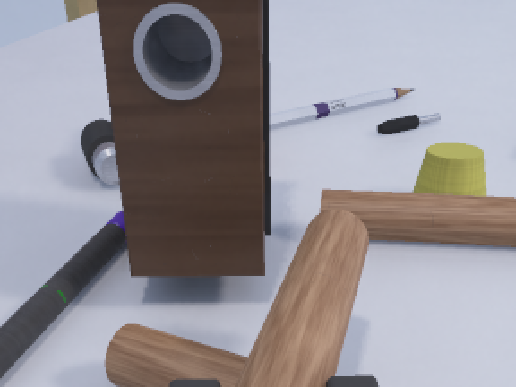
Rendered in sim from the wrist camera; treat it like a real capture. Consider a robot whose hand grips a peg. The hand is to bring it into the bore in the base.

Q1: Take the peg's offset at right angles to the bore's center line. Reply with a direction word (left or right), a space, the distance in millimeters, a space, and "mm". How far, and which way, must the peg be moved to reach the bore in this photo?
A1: left 43.3 mm

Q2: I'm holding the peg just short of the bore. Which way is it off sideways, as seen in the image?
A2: Right.

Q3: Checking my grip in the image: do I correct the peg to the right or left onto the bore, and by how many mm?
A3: Left, 43.3 mm

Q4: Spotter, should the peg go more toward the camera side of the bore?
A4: Yes

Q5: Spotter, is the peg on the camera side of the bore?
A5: No

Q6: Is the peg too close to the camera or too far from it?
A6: Too far

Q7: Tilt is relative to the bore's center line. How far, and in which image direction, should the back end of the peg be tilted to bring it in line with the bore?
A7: 12.1° to the right

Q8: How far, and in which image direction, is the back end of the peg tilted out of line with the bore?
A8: 12.1° to the left
